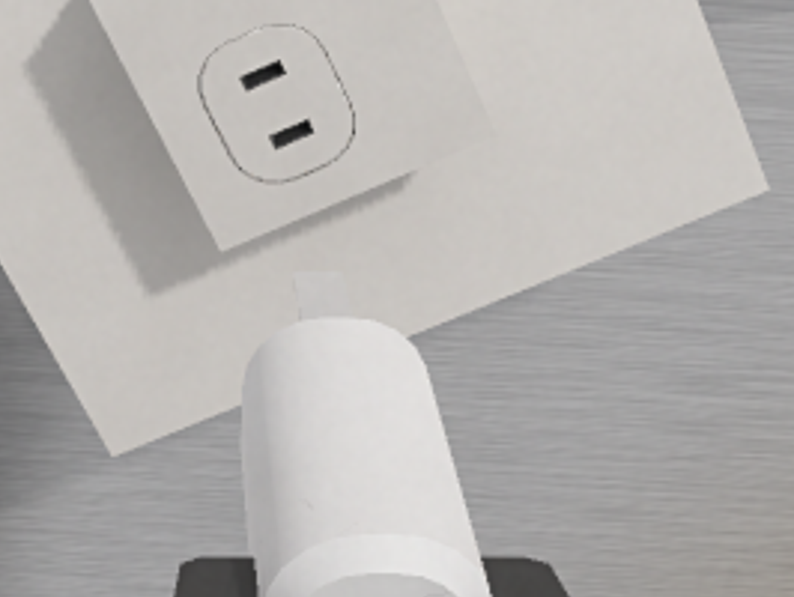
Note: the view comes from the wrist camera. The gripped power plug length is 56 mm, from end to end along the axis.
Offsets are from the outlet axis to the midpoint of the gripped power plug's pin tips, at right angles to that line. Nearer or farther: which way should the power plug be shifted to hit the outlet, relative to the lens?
Farther

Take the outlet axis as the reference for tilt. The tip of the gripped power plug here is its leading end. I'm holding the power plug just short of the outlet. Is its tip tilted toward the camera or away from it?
Toward the camera.

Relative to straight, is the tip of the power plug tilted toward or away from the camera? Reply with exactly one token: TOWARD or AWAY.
TOWARD

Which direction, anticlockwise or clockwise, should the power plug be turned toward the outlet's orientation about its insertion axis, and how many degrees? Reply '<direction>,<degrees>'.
anticlockwise,26
